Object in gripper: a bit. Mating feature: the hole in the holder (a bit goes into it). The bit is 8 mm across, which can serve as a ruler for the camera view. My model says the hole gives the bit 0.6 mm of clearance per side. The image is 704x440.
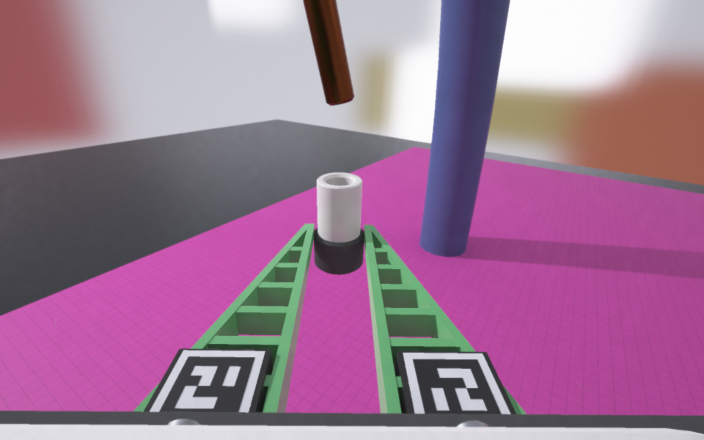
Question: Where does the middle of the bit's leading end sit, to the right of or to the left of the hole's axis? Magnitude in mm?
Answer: right, 0.1 mm

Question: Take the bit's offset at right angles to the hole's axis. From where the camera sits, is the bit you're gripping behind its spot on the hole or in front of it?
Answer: In front

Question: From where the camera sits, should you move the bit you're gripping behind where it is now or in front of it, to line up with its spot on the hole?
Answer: Behind

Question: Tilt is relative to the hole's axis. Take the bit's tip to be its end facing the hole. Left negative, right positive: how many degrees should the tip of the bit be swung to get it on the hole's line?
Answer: -13°

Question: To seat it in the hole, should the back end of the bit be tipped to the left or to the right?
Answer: right

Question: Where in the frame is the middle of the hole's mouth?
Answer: [339, 179]

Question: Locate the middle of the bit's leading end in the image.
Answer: [341, 102]

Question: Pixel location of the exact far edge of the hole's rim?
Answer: [339, 174]

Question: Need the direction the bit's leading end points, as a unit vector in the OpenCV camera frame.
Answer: [0.20, 0.87, 0.44]

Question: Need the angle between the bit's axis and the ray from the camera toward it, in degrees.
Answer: 83 degrees

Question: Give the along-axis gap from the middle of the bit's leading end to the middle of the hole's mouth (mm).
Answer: 24.0 mm

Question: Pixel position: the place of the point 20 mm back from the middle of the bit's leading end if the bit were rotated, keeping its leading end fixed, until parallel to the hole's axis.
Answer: [342, 18]

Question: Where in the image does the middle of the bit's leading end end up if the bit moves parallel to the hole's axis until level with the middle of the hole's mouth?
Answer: [340, 184]
